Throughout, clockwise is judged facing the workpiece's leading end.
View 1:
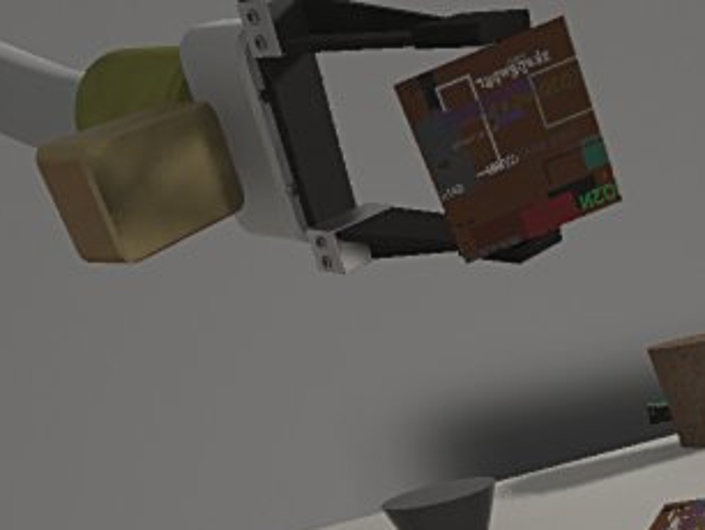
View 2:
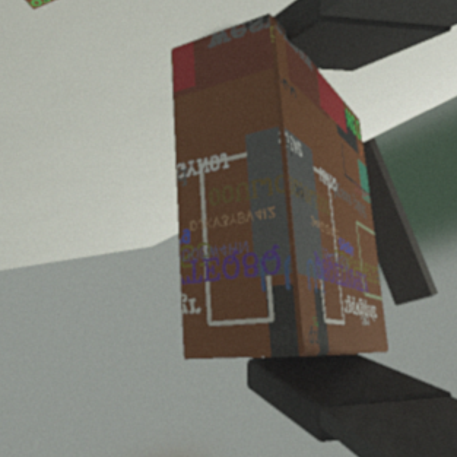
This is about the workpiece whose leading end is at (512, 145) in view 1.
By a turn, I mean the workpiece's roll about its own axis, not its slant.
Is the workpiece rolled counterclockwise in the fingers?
Yes
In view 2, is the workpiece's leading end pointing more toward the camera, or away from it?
Away
